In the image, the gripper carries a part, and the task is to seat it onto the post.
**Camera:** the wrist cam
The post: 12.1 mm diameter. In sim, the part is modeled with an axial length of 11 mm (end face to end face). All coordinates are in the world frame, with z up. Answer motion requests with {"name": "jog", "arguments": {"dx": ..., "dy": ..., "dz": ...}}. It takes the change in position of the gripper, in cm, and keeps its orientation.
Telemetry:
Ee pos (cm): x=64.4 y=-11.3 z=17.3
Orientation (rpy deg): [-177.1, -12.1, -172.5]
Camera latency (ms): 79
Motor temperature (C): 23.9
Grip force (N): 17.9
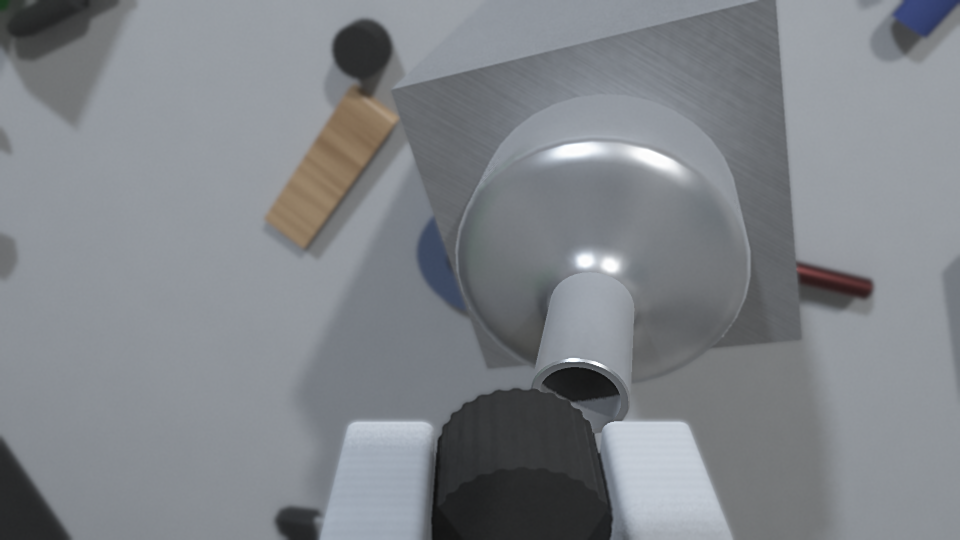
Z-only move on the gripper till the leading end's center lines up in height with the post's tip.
{"name": "jog", "arguments": {"dx": 0.0, "dy": 0.0, "dz": -1.0}}
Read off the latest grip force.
17.9 N
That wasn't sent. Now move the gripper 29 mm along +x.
{"name": "jog", "arguments": {"dx": 2.9, "dy": 0.0, "dz": 0.0}}
